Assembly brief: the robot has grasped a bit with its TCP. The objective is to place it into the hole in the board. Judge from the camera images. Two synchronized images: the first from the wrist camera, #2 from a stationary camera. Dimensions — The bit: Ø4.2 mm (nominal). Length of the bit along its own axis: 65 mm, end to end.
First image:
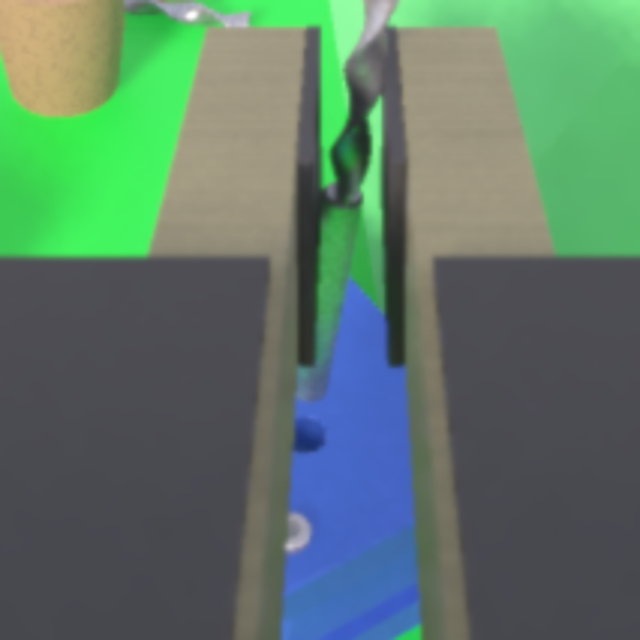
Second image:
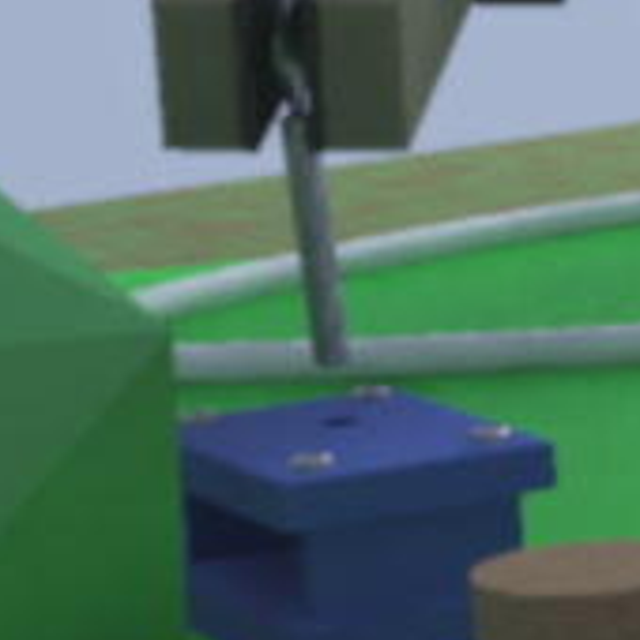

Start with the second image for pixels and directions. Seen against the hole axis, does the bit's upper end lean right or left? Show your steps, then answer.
Bottom at [332, 363]
30 mm back along its center line: [296, 109]
If it were straight, that would be at [319, 107]
The difference has a component of 23.9 px left
At about 8.86 px/mm, that's 23.9 / 8.86 = 2.7 mm
Its upper end leans asin(2.7 / 30) = 5° that way, so its bottom points right
Answer: Left

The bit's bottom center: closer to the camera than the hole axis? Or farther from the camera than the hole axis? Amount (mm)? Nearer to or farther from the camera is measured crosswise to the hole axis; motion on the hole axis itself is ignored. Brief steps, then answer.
The second image: bottom at [332, 363], hole at [338, 422]
The first image: bottom at [308, 389], hole at [304, 434]
Let g be the gap along the axis, d the offset away from the second image's camera, and s the offset to the right in the second image
s ≈ -0.3 mm
In the second image it looks 6.8 mm out along the axis: 0.98 g + 0.18 d = 6.8
In the first image it looks 4.7 mm out along the axis: 0.62 g - 0.76 d - 0.17 s = 4.7
Solving: g = 7.0 mm, d = -0.4 mm
Answer: 0.4 mm closer

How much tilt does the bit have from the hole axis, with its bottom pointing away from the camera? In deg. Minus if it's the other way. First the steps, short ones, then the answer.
If it were straight, the bit would be seen about 80° from end-on
It's seen about 80° from end-on
Its upper end leans 80 - 80 = 0°
Answer: 0
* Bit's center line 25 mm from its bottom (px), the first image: [337, 224]
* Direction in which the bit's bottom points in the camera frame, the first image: [-0.13, 0.80, 0.58]
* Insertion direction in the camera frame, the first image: [-0.05, 0.80, 0.60]
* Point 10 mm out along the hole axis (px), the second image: [334, 337]
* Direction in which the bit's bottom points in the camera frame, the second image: [0.13, 0.99, 0.06]
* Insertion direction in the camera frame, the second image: [0.04, 1.00, 0.04]
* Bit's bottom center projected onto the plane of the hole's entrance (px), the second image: [335, 423]
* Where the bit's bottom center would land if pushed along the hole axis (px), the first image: [306, 430]

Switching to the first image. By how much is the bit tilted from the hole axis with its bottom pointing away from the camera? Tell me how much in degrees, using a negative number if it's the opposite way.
-1
